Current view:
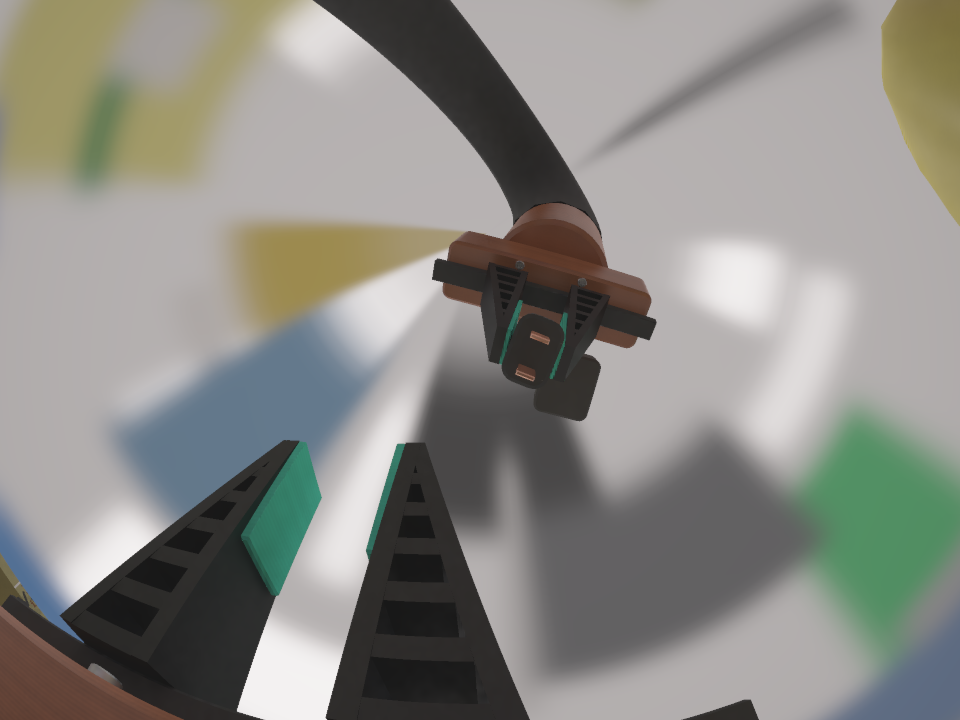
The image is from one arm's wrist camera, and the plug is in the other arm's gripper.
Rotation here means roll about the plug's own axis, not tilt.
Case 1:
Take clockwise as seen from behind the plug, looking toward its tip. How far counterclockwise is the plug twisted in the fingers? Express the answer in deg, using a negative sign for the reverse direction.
6

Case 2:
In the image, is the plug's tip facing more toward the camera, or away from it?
Toward
